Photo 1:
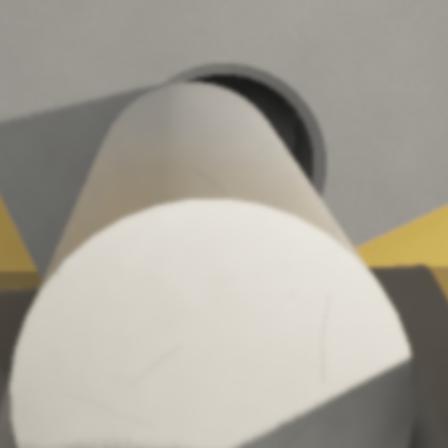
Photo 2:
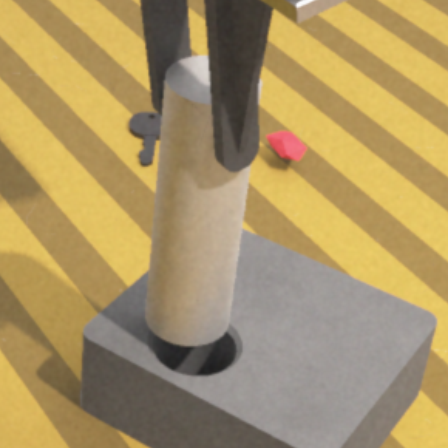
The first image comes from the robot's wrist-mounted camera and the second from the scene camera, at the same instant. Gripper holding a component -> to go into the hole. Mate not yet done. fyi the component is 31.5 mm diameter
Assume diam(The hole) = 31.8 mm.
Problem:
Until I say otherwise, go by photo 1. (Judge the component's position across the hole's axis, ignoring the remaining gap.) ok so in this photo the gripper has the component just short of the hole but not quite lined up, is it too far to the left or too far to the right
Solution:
too far to the left
